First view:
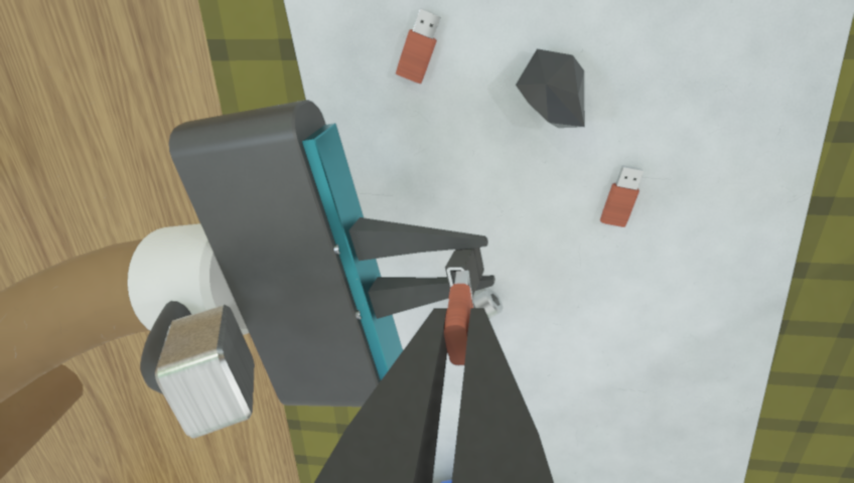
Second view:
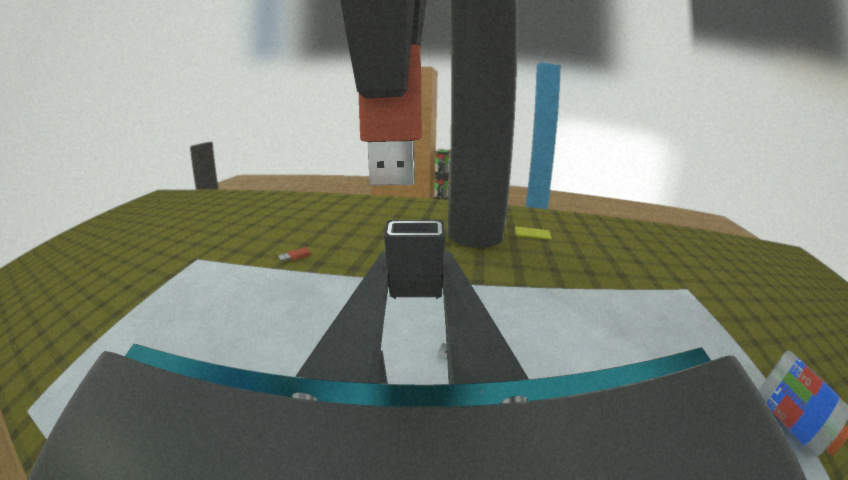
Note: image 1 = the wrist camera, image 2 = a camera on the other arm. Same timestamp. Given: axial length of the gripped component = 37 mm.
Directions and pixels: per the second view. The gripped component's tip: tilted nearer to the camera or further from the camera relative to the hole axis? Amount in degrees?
nearer, 12.0 deg

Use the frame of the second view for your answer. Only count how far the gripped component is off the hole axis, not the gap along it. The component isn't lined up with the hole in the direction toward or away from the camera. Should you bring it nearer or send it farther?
Nearer

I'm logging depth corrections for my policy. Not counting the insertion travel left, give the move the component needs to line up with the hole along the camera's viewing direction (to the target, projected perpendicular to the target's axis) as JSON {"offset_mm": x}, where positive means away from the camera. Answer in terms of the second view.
{"offset_mm": -7.0}

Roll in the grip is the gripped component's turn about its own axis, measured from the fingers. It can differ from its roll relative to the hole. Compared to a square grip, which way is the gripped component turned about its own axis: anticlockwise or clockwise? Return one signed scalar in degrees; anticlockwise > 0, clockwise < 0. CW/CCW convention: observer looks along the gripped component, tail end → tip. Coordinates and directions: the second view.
4.3
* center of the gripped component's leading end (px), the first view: [464, 284]
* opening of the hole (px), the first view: [458, 283]
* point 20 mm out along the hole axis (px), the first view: [443, 312]
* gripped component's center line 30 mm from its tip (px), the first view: [459, 332]
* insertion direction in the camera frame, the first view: [0.32, -0.48, 0.82]
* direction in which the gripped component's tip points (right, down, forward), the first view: [0.12, -0.45, 0.88]
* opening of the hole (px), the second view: [414, 228]
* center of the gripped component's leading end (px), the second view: [392, 183]
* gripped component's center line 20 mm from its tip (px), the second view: [390, 110]
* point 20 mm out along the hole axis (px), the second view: [413, 158]
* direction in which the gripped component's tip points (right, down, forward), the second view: [0.01, 0.92, 0.38]
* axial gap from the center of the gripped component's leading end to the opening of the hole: 10.3 mm
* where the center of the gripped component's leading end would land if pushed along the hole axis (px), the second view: [394, 215]
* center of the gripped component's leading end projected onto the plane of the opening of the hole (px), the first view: [471, 269]

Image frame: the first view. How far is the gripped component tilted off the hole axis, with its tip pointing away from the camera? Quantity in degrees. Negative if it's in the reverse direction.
6.9

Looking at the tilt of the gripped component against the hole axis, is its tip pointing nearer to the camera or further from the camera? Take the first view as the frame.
further

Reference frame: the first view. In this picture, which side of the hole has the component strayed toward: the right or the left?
It has strayed toward the right.

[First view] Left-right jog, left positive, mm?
2.3 mm

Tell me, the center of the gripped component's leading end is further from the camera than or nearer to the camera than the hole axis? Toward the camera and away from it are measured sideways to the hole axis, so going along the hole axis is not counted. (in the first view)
nearer
